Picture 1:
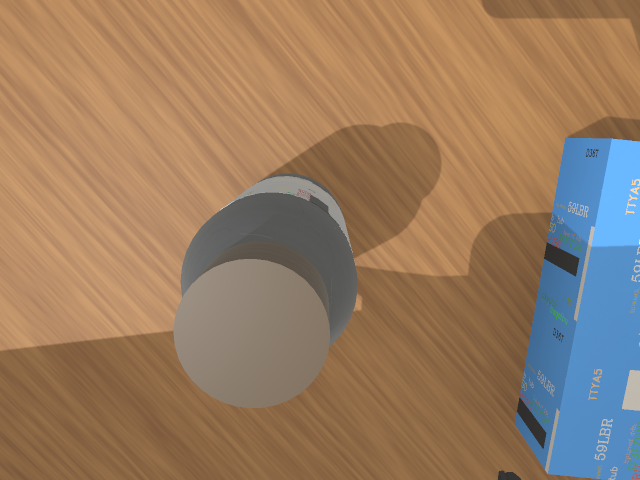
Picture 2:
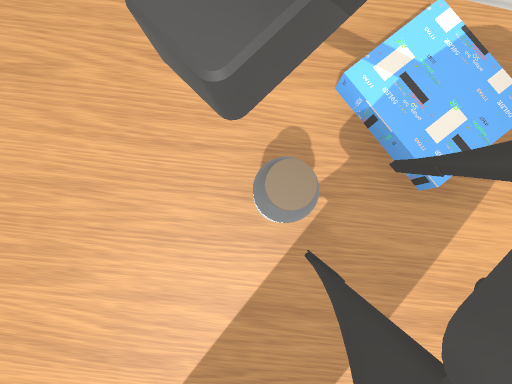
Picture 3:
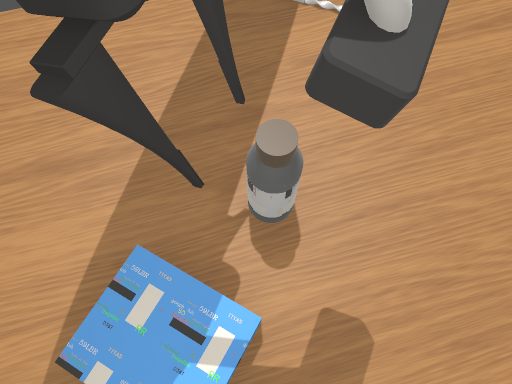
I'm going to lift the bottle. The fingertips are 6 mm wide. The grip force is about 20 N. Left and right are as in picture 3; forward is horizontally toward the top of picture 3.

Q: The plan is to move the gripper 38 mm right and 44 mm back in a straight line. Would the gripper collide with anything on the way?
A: Yes.
